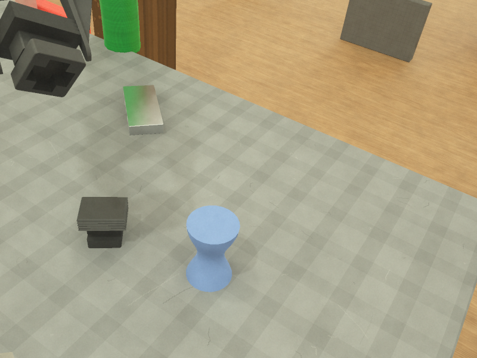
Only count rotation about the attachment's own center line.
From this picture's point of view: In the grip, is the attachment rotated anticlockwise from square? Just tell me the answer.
No

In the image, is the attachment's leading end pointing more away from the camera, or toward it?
Toward
